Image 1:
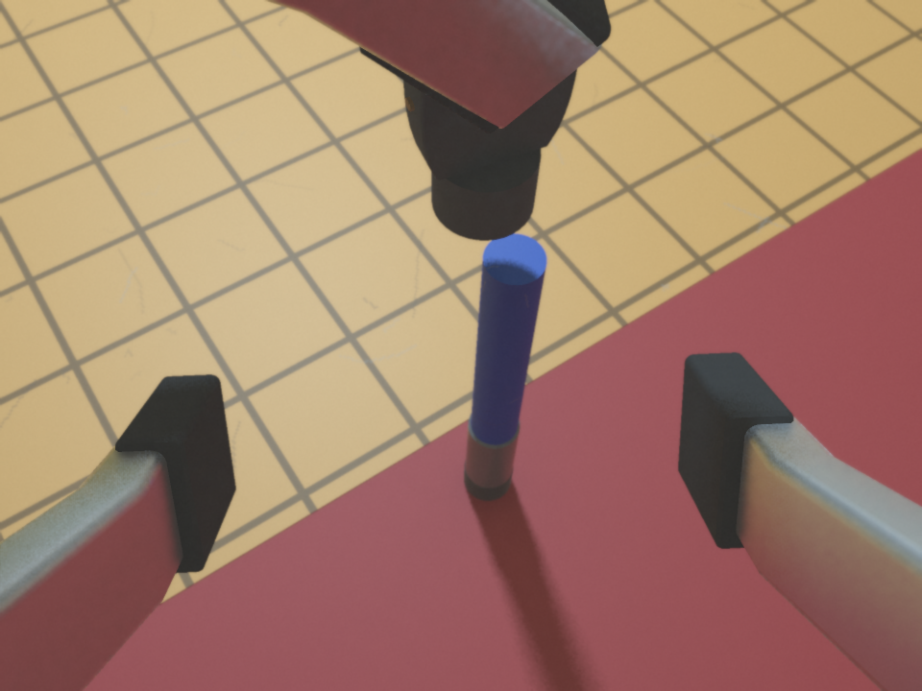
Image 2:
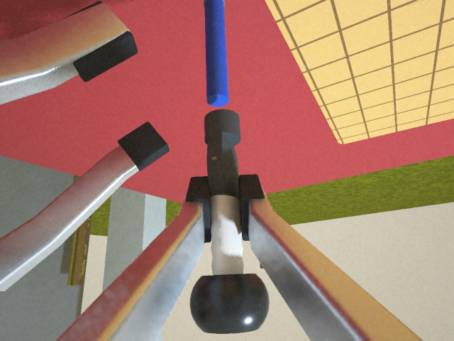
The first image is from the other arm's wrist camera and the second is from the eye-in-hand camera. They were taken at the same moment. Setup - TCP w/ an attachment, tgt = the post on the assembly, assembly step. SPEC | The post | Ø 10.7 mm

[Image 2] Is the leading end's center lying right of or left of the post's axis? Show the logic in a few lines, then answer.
Leading end at (221, 118), post at (217, 100)
Gap along the axis ≈ 13.0 mm
Pushed straight on, it lands at (220, 93)
Its miss has a component of 3.3 px right
Scale that way ≈ 2.12 px/mm
Offset = 3.3 / 2.12 = 1.6 mm
Answer: right
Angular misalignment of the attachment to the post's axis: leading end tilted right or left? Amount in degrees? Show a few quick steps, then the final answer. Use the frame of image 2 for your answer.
Leading end at (221, 118)
50 mm back along its center line: (226, 230)
If it were straight, that would be at (226, 230)
The difference has a component of 0.0 px left
At about 2.56 px/mm, that's 0.0 / 2.56 = 0.0 mm
Its back end leans asin(0.0 / 50) = 0° that way
Answer: 0°
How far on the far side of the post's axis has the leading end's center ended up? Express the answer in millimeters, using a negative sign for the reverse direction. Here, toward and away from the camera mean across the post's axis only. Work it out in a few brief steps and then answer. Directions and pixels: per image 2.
Image 2: leading end at (221, 118), post at (217, 100)
Image 1: leading end at (482, 201), post at (514, 258)
Let g be the gap along the axis, d the offset away from image 2's camera, and s the offset to the right in image 2
s ≈ 1.6 mm
In image 2 it looks 7.7 mm out along the axis: 0.83 g + 0.55 d = 7.7
In image 1 it looks -6.0 mm across the axis (right is positive): 0.98 d - 0.21 s = -6.0
Solving: g = 13.1 mm, d = -5.8 mm
Answer: -5.8
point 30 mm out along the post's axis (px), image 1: (531, 126)
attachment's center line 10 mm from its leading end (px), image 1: (485, 155)
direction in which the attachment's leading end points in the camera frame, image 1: [-0.02, 0.52, 0.86]
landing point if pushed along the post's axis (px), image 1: (479, 253)
